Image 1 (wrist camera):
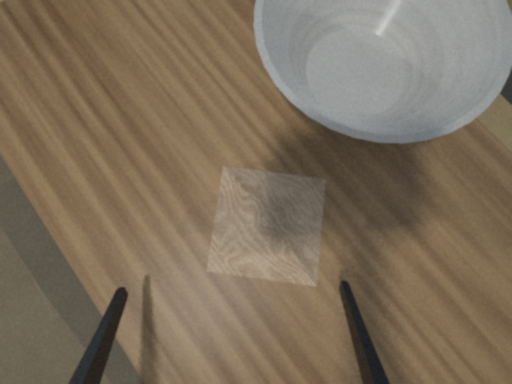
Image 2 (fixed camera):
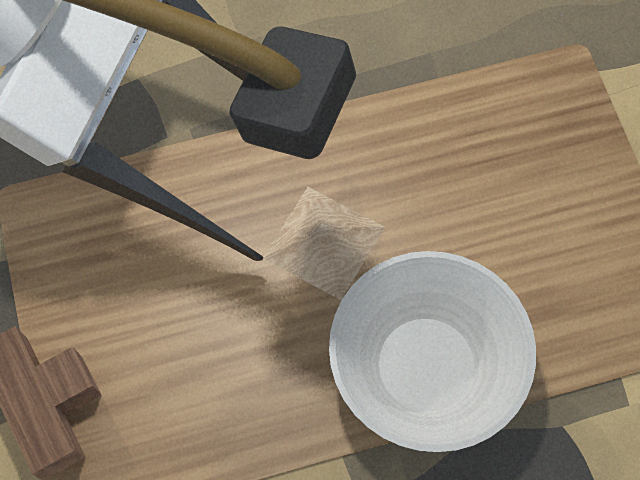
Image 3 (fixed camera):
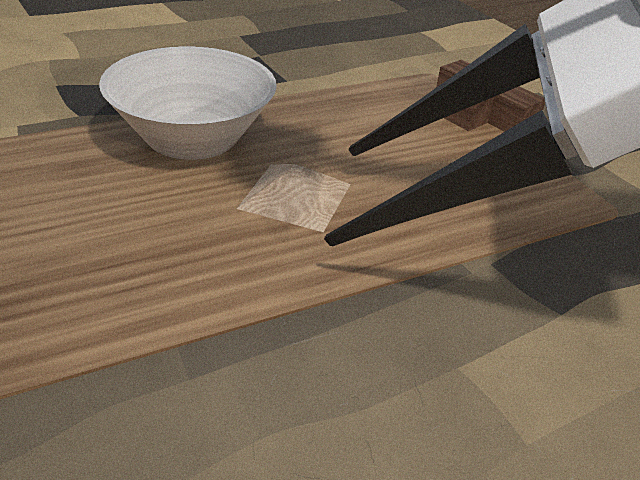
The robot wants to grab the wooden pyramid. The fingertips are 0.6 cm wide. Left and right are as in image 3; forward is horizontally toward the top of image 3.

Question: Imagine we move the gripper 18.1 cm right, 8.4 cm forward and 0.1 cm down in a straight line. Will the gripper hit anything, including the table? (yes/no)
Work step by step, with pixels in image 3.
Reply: Path of the gripper's tip: (340, 192) to (600, 141)
Height above the table: 1.9 cm to 1.8 cm
Nothing is in the way.
Answer: no
